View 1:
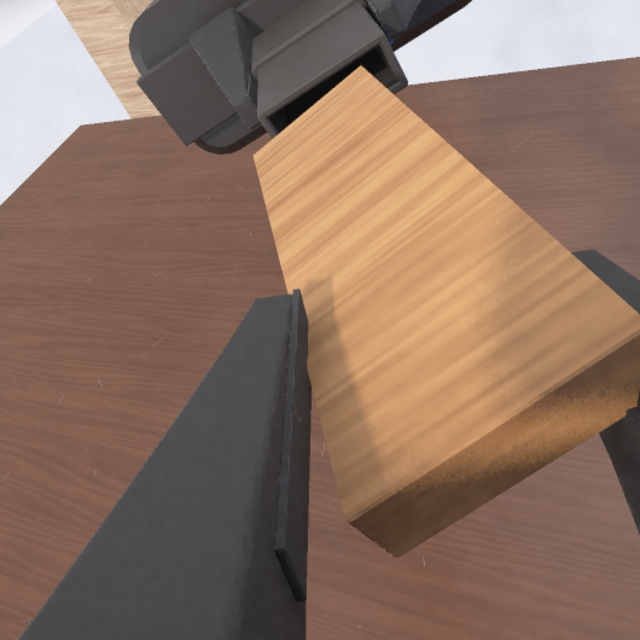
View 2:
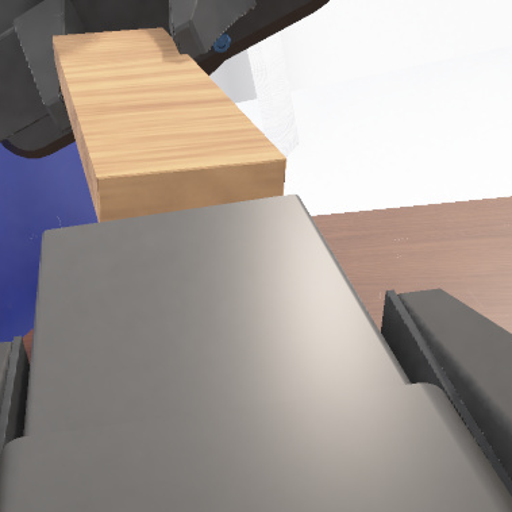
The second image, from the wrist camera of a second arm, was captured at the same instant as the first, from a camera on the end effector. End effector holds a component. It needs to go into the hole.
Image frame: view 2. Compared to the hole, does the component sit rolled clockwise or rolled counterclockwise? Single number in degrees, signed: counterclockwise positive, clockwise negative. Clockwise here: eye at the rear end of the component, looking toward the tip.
5.2
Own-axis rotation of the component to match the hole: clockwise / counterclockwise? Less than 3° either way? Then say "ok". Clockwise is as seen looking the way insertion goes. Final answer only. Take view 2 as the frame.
clockwise
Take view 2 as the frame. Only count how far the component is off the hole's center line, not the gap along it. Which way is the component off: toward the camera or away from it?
Toward the camera, 0.6 mm.
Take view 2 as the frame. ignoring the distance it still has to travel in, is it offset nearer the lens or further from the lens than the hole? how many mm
nearer the lens, 0.6 mm
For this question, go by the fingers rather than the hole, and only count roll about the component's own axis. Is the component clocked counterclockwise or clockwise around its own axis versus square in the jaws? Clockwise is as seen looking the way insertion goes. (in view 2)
counterclockwise
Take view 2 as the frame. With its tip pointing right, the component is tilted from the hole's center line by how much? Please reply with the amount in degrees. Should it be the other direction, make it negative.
5.7
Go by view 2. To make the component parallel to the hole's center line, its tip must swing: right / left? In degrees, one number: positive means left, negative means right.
5.7
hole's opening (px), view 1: [333, 100]
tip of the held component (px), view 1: [317, 126]
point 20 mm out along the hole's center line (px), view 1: [344, 135]
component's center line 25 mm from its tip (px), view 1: [345, 174]
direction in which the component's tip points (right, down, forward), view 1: [-0.21, -0.57, 0.80]
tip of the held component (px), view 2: [193, 194]
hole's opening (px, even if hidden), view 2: [173, 255]
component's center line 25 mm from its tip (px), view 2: [156, 131]
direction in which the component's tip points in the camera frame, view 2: [0.16, 0.61, -0.78]
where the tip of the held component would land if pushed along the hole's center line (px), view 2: [207, 240]
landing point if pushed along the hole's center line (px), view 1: [312, 105]
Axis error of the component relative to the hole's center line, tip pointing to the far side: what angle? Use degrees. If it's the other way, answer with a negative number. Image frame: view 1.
1.1
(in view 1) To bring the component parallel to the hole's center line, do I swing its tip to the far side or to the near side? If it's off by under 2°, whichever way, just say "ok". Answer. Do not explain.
ok
